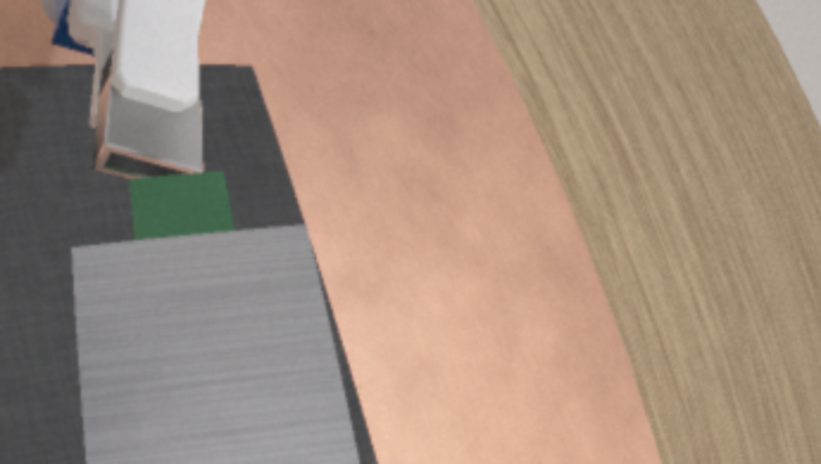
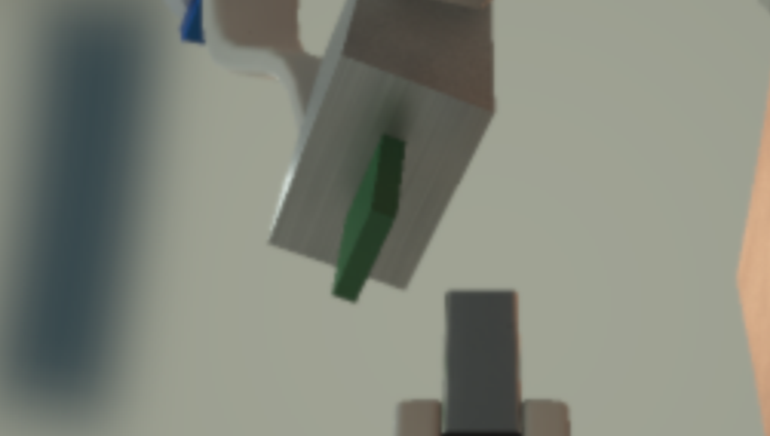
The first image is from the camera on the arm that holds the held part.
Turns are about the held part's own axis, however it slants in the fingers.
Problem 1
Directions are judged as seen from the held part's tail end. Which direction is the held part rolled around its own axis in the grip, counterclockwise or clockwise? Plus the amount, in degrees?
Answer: Clockwise, 3.5 degrees
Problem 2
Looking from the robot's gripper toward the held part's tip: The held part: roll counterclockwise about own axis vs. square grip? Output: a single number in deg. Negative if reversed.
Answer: -3.5
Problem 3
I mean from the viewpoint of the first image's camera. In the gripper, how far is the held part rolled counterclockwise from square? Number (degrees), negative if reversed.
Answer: -3.5
